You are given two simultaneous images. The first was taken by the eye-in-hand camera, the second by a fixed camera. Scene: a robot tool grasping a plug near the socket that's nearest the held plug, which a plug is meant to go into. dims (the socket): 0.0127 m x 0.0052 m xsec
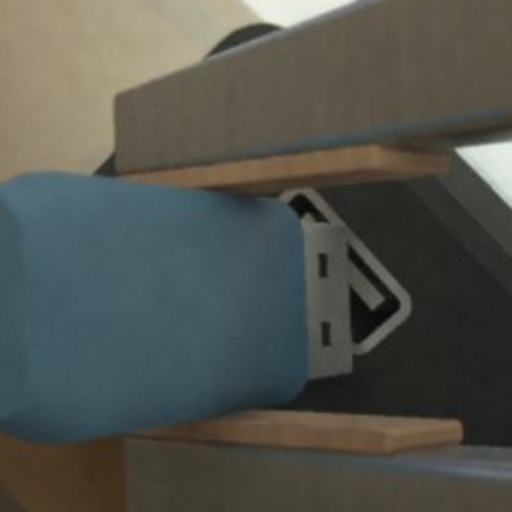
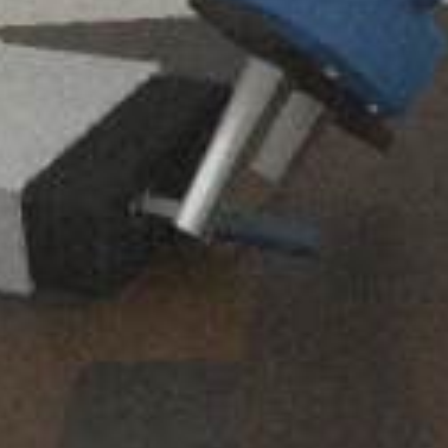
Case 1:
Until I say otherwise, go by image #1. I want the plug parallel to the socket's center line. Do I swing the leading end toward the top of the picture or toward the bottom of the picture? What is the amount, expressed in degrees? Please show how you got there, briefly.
Leading end at (323, 299)
30 mm back along its center line: (149, 304)
If it were straight, that would be at (166, 303)
The difference has a component of 0.7 px toward the bottom of the picture
At about 15.79 px/mm, that's 0.7 / 15.79 = 0.0 mm
Its rear end leans asin(0.0 / 30) = 0° that way
So: 0°
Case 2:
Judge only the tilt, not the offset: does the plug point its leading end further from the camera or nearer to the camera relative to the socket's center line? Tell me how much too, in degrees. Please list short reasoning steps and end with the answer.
Leading end at (323, 299)
30 mm back along its center line: (149, 304)
If it were straight, that would be at (166, 303)
The difference has a component of 16.6 px further from the camera
At about 14.37 px/mm, that's 16.6 / 14.37 = 1.2 mm
Its rear end leans asin(1.2 / 30) = 2° that way, so its leading end points nearer to the camera
So: Nearer, 2°
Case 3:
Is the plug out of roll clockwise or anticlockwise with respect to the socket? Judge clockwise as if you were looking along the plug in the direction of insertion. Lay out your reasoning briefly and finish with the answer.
Across its leading end, its midline runs from (320, 226) to (326, 373)
Matched to the socket, that would run from (276, 245) to (372, 356)
So it's rolled about 40° clockwise
So: Clockwise
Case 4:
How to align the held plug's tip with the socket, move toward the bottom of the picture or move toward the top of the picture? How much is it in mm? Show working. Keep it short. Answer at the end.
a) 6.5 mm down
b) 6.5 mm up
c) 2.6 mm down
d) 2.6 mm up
Leading end at (323, 299), socket at (328, 267)
Gap along the axis ≈ 1.1 mm
Pushed straight in, it lands at (327, 299)
Its miss has a component of 31.8 px toward the bottom of the picture
Scale that way ≈ 12.17 px/mm
Offset = 31.8 / 12.17 = 2.6 mm
So: d
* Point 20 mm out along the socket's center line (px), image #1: (234, 264)
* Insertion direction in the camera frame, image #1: [0.55, 0.04, 0.84]
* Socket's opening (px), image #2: (143, 204)
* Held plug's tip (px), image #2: (151, 208)
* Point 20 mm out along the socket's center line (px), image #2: (212, 216)
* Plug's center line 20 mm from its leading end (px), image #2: (219, 222)
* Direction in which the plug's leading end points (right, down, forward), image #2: [-0.88, -0.18, 0.43]
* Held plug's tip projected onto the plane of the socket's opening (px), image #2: (147, 207)
